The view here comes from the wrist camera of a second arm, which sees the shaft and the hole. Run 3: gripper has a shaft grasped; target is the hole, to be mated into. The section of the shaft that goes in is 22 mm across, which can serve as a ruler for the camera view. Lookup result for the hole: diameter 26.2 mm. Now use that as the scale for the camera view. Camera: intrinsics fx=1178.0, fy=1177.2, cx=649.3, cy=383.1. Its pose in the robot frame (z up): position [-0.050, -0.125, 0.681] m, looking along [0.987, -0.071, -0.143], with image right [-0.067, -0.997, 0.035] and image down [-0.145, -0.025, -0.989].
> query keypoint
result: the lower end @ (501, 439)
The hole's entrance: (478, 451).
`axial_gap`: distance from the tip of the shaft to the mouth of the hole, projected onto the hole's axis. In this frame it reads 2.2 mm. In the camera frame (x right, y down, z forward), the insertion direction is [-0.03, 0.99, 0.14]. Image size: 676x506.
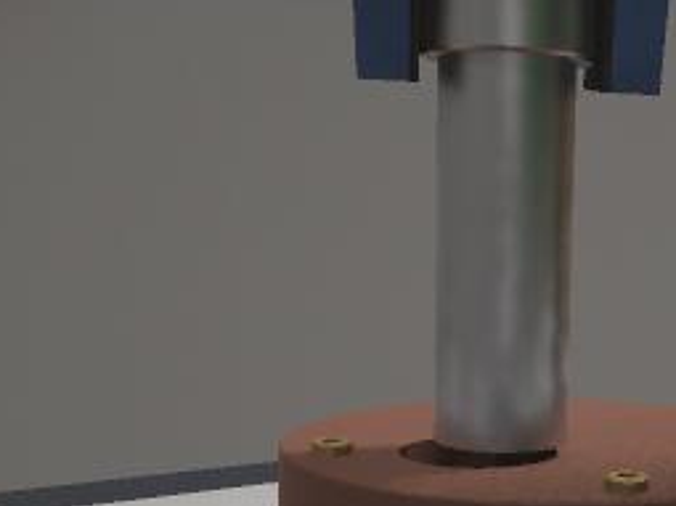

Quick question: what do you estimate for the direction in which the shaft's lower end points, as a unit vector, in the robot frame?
[0.00, 0.00, -1.00]

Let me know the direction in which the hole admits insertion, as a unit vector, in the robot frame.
[0.00, 0.00, -1.00]

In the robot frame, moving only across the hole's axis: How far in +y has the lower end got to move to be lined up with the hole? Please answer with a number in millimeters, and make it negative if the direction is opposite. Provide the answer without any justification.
3.7

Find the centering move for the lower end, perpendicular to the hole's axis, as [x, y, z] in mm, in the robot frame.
[0.4, 3.7, 0.0]

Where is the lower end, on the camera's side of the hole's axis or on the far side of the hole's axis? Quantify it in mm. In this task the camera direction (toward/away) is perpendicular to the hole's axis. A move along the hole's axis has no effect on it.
camera's side, 0.7 mm

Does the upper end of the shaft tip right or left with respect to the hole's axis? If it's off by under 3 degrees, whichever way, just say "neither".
neither

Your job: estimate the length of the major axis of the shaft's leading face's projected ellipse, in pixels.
133 px

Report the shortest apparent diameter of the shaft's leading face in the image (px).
25 px

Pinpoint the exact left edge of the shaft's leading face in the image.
(434, 438)

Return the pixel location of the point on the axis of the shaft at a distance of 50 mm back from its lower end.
(506, 132)

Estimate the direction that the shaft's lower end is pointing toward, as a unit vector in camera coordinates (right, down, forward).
[-0.03, 0.99, 0.14]

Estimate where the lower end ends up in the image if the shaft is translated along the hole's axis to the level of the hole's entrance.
(501, 452)
